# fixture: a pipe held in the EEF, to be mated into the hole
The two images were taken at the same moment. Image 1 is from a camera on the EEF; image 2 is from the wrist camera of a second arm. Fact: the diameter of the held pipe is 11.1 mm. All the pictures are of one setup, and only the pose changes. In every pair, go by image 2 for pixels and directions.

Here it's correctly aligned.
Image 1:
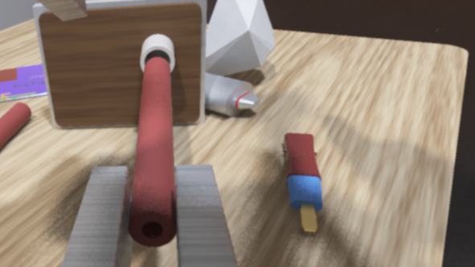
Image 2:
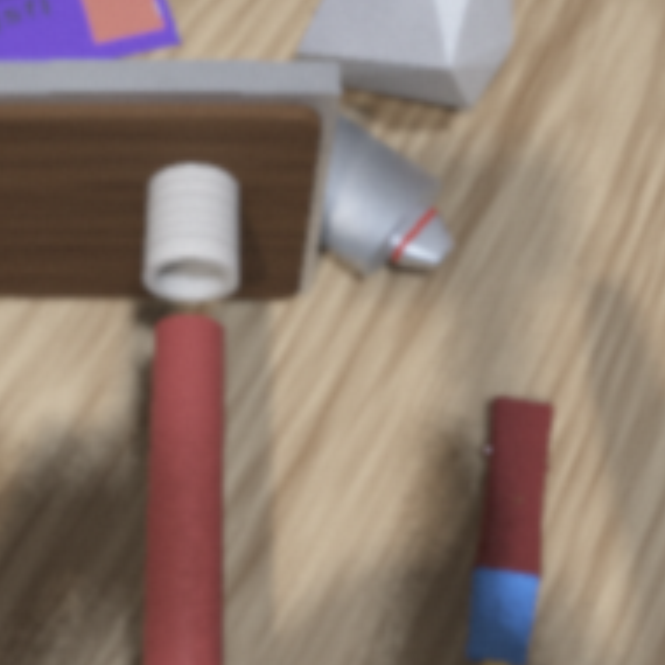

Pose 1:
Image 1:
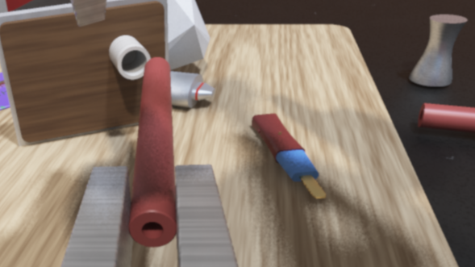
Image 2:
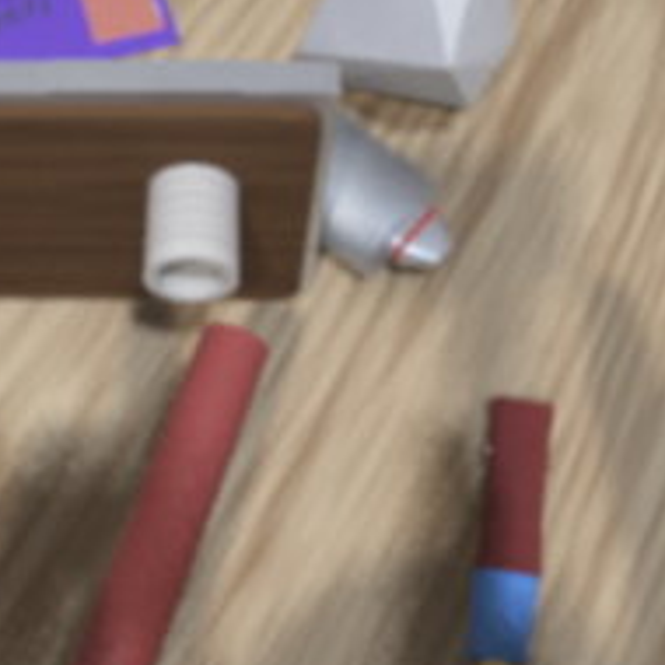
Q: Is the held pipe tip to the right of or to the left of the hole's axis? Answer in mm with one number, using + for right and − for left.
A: 7.1

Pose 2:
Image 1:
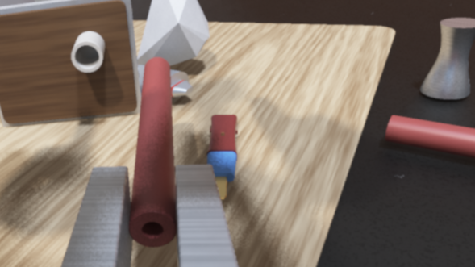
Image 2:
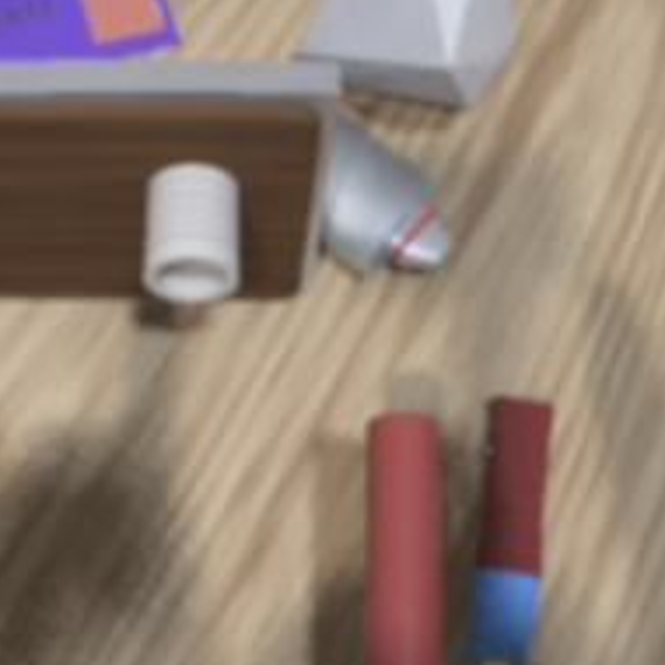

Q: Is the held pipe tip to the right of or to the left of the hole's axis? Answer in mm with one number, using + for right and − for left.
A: 32.1

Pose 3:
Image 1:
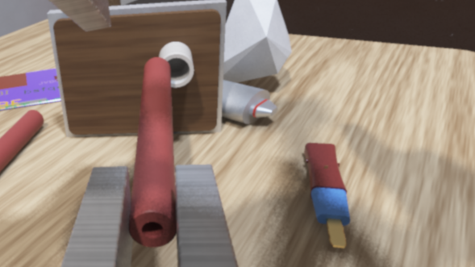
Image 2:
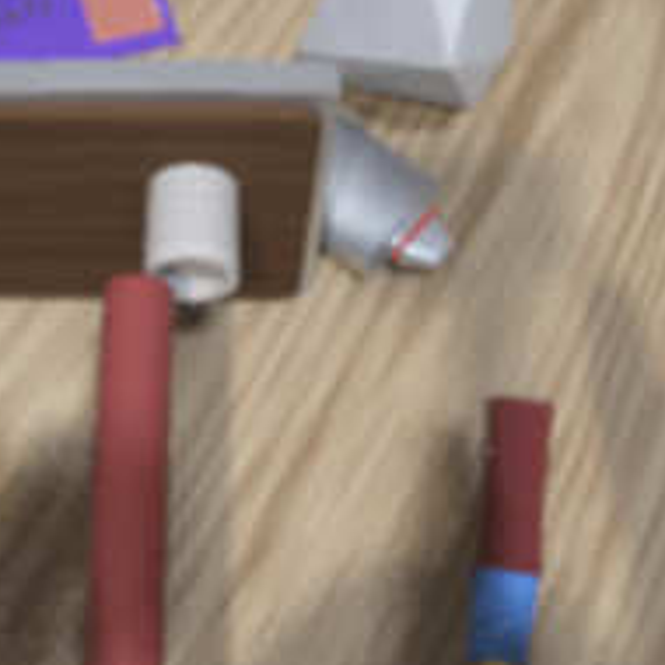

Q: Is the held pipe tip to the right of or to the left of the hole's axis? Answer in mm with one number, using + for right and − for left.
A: -8.1
